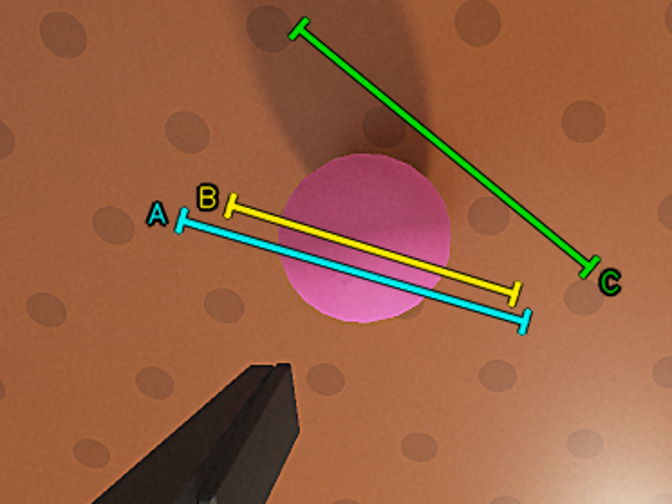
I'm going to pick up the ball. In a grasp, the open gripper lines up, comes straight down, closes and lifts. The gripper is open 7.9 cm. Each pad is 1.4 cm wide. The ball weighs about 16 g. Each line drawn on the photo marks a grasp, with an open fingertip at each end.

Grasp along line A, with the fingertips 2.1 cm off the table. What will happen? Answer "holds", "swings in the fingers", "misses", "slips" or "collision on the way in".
holds
